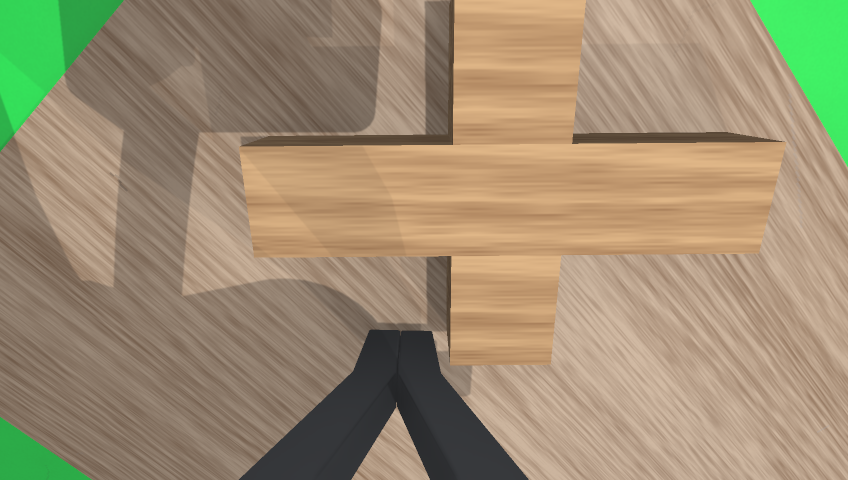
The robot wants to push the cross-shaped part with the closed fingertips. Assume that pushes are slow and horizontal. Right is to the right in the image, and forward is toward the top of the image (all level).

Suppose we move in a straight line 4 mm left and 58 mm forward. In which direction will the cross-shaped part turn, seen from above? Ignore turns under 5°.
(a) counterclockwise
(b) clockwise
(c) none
b
